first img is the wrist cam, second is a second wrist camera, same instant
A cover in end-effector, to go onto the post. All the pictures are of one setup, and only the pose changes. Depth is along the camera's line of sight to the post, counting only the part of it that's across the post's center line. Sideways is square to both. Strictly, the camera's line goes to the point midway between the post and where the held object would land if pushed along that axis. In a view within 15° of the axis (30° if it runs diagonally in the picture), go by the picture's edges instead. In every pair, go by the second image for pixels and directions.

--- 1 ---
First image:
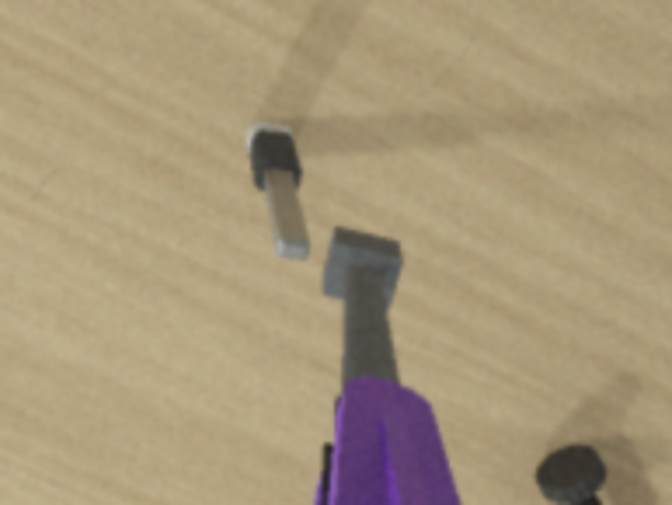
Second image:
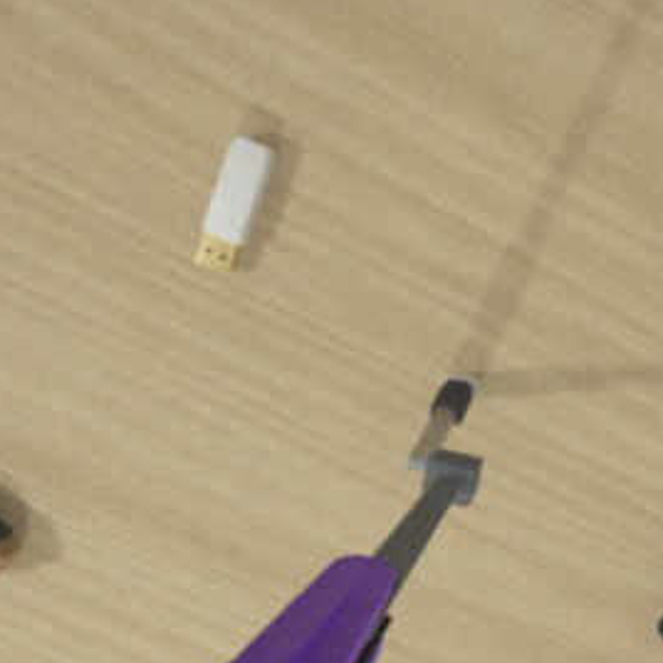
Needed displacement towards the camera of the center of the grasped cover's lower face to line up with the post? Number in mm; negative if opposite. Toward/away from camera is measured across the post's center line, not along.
-7.0
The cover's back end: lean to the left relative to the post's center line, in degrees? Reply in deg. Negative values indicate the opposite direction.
5
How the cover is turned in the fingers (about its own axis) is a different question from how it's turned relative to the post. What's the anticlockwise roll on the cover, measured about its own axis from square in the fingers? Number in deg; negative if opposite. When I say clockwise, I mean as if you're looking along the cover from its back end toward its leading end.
0
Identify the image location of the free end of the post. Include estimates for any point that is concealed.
[418, 465]
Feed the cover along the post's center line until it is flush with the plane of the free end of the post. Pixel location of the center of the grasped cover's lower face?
[461, 458]

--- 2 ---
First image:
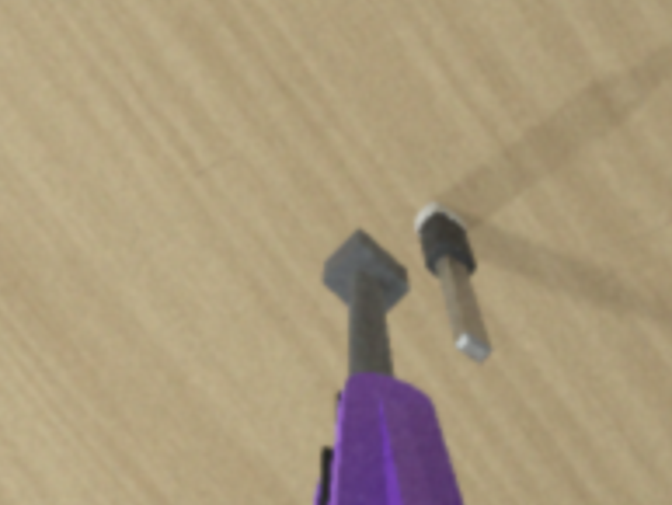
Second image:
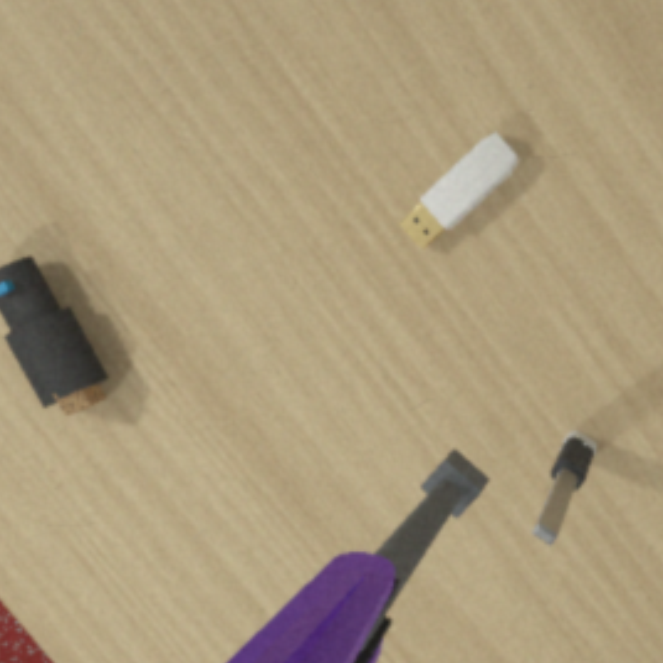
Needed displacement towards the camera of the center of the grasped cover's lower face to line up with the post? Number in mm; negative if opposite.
-5.2
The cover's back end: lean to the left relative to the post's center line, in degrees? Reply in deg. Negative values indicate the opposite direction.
0
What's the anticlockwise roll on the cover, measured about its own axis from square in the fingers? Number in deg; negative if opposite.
-29
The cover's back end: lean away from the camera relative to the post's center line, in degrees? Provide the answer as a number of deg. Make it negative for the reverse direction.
0
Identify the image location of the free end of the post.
[544, 535]
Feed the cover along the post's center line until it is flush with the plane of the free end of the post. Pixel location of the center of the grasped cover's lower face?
[464, 471]

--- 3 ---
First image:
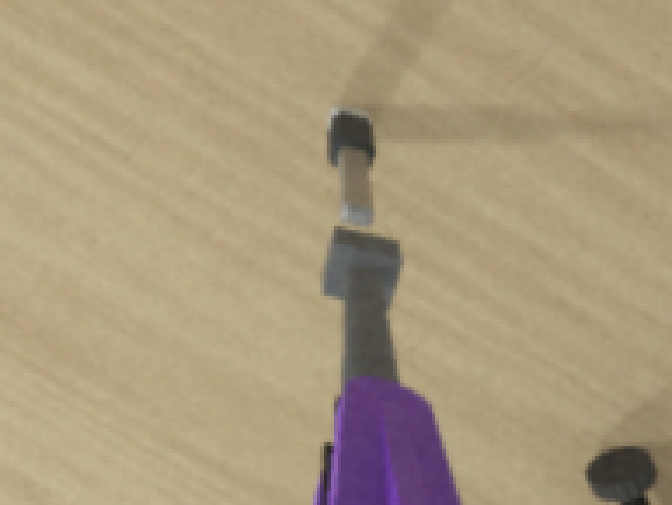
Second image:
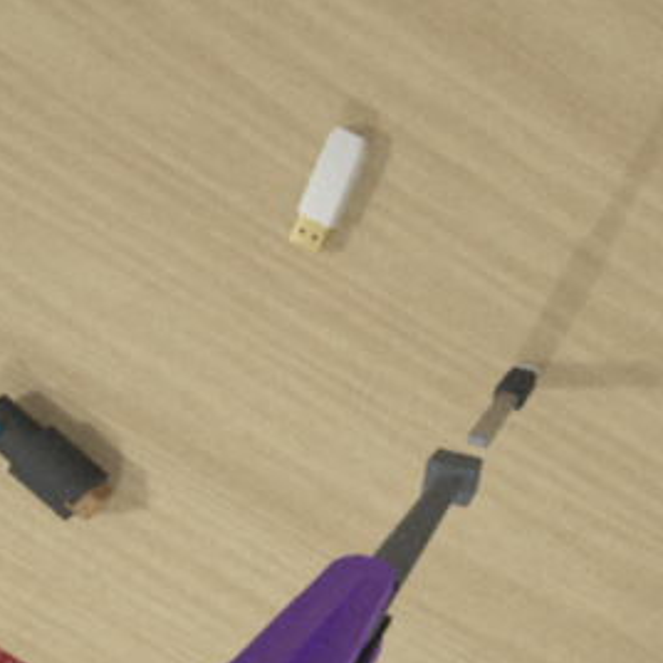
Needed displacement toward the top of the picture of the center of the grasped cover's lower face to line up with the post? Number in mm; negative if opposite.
0.0
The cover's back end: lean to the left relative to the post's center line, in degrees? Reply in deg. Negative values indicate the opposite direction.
0
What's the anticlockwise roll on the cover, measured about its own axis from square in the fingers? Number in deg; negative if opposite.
0
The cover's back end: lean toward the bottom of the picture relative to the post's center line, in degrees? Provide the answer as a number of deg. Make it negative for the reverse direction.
0
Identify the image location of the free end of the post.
[477, 441]
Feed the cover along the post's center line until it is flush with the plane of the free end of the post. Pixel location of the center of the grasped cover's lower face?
[477, 441]

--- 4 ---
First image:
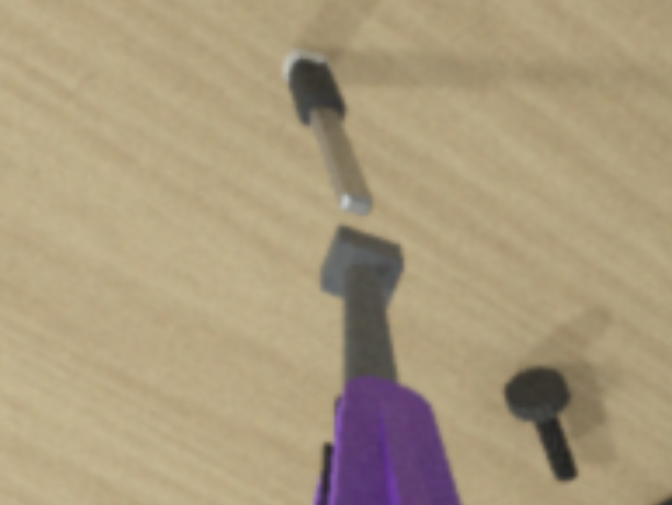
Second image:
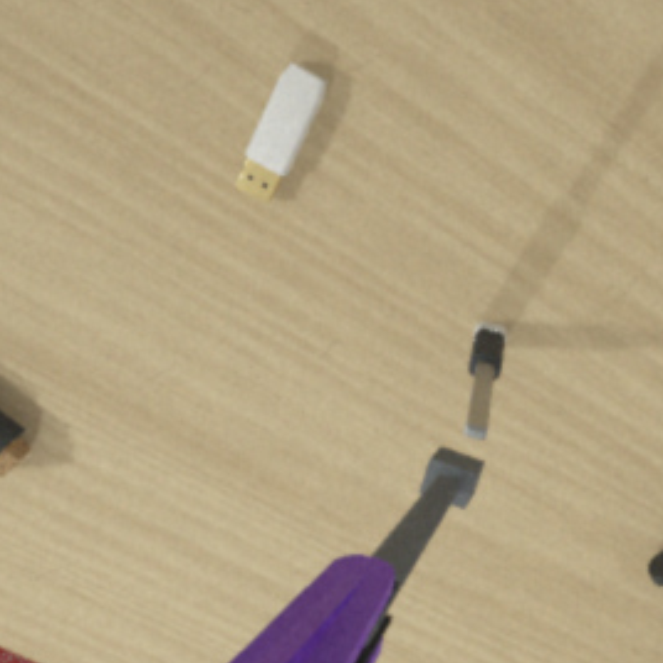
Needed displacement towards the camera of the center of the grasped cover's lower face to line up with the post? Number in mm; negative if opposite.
-0.1
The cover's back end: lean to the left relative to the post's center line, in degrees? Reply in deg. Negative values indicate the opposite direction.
10
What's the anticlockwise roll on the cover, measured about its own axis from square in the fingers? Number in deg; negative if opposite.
-6
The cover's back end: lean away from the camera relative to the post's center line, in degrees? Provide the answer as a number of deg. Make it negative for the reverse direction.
-8
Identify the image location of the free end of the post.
[475, 434]
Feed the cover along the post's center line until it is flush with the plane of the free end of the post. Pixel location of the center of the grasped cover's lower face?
[463, 432]
